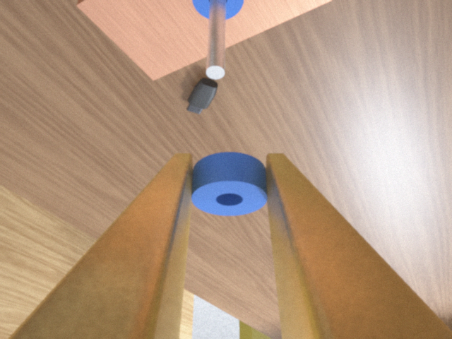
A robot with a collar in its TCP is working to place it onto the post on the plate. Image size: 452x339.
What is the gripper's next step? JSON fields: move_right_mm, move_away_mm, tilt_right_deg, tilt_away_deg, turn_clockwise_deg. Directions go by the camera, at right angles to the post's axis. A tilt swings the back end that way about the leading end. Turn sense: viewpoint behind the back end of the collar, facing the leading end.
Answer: {"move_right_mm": -4.8, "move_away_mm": 4.2, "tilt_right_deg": -1, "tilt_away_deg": -1, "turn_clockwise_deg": 0}
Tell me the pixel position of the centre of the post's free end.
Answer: [215, 72]
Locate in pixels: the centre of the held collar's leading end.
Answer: [229, 171]
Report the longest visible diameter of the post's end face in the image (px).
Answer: 19 px
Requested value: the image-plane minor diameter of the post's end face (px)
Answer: 13 px
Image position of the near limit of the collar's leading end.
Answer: [230, 151]
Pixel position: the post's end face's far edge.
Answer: [215, 79]
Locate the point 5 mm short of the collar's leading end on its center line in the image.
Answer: [229, 187]
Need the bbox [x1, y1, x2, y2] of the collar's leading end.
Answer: [192, 151, 265, 188]
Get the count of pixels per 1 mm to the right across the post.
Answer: 3.0
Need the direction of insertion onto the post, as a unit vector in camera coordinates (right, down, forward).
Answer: [0.01, -0.84, 0.54]
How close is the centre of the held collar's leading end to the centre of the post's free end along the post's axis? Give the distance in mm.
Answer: 41 mm
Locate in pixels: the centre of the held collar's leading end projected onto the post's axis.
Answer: [211, 178]
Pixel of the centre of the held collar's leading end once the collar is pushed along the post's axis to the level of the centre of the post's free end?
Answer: [230, 63]
